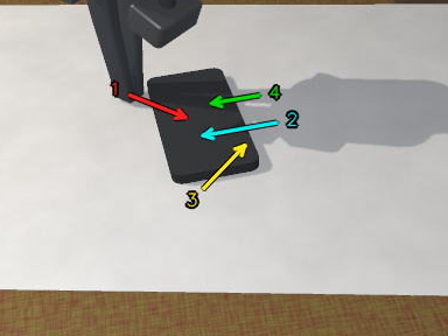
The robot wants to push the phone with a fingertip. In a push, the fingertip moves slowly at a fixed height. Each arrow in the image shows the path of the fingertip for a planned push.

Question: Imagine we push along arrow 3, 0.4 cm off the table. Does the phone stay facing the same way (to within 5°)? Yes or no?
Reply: No
